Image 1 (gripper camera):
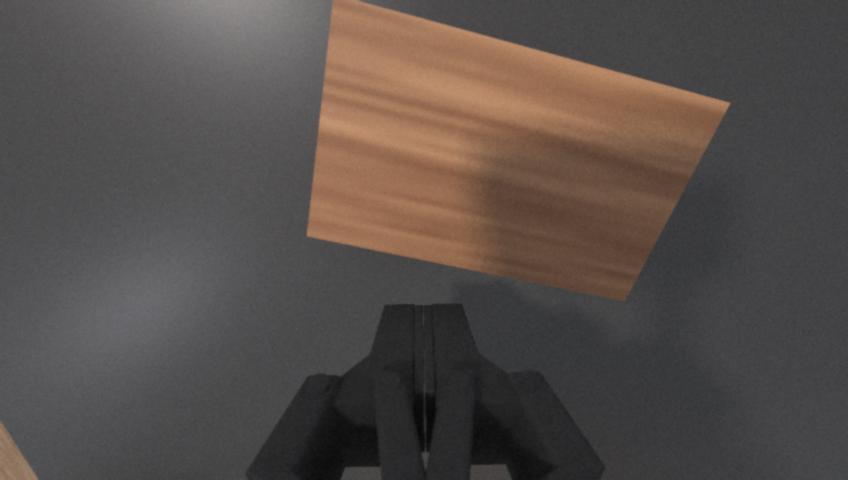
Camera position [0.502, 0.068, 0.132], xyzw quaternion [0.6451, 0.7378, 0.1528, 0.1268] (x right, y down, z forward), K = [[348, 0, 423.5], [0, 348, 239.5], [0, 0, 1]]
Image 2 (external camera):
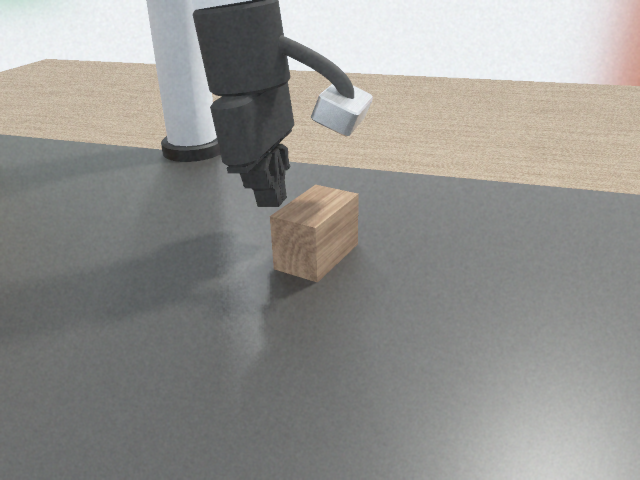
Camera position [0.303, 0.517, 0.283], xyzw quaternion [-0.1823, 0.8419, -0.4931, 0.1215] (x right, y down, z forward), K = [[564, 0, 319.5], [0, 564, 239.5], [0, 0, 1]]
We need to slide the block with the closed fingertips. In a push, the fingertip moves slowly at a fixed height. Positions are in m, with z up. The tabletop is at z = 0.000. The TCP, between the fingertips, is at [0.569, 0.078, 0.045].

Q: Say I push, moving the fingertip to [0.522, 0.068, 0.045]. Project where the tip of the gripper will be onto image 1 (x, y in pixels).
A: [406, 178]

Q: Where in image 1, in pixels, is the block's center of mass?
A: [482, 153]

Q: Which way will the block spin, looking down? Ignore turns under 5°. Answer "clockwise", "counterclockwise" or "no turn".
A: clockwise
